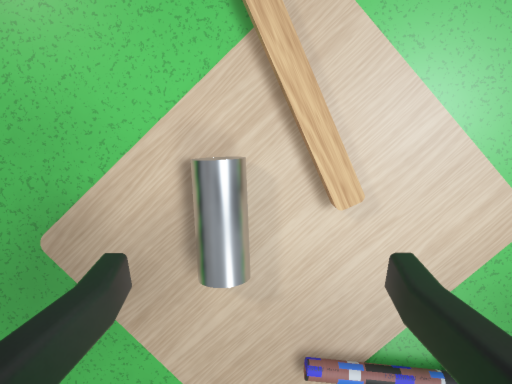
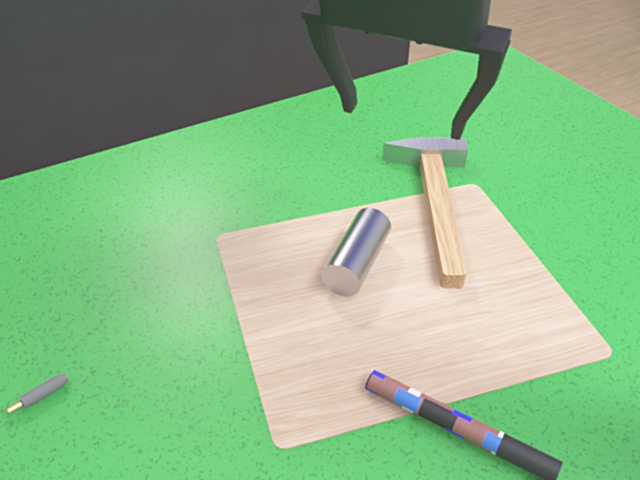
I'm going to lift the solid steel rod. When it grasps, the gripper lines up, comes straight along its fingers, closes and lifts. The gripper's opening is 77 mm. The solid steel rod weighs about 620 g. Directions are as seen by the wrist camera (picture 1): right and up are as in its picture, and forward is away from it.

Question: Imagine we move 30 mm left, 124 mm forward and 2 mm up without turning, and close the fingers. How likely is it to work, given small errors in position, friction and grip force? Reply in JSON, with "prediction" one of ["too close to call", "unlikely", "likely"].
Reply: {"prediction": "too close to call"}

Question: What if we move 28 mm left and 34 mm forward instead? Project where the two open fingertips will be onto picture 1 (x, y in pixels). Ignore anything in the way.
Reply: (89, 252) and (284, 252)

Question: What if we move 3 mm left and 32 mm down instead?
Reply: (120, 379) and (377, 379)

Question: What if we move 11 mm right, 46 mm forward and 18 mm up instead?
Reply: (193, 205) and (374, 205)
